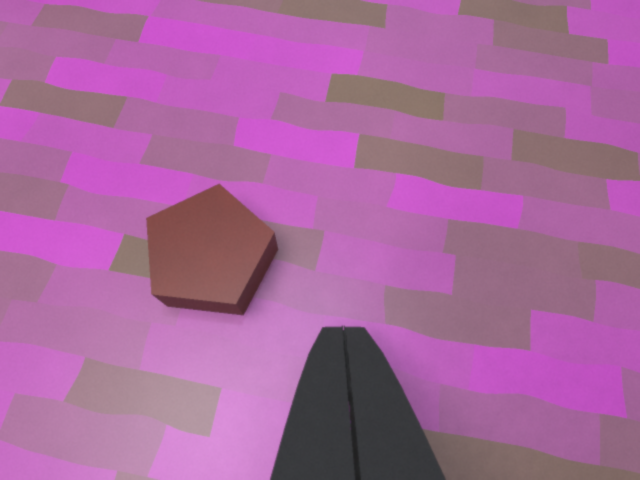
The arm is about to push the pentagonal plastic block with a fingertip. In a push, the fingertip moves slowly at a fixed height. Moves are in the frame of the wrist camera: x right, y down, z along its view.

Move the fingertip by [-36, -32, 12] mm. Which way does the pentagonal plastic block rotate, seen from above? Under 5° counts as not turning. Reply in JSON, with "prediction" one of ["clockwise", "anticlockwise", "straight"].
{"prediction": "anticlockwise"}
